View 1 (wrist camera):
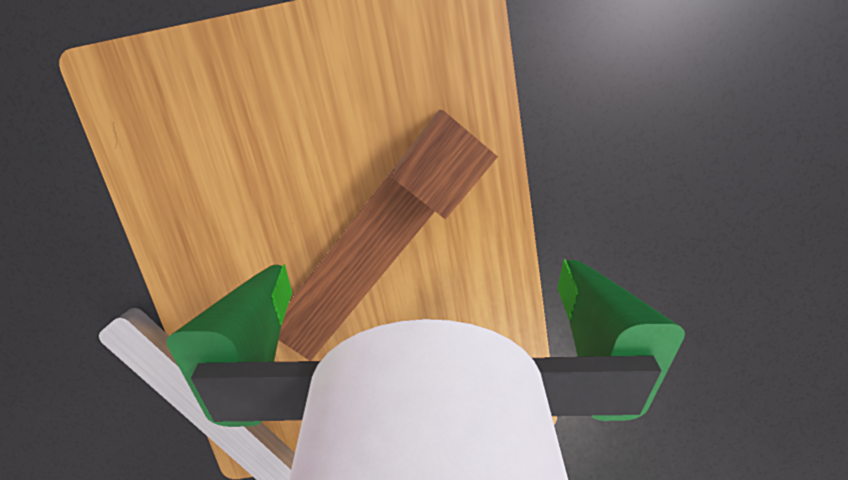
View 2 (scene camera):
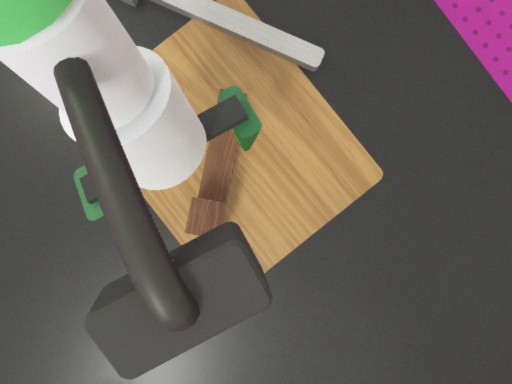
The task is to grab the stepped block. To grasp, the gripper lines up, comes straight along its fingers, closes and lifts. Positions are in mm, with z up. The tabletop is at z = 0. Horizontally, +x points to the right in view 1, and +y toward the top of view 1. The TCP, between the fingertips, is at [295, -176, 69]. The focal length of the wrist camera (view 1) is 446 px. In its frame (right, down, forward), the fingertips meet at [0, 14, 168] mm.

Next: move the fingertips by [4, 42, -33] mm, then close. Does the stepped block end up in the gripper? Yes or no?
Yes

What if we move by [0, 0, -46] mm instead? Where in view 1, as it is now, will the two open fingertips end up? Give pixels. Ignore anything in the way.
[316, 242] and [531, 238]

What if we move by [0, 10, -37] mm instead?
[310, 227] and [537, 223]

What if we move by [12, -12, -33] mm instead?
[337, 275] and [562, 271]

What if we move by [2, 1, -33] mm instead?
[314, 249] and [542, 245]

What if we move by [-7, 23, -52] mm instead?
[301, 193] and [518, 189]

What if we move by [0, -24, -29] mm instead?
[311, 302] and [536, 298]

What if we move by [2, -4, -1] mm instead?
[296, 287] and [564, 283]
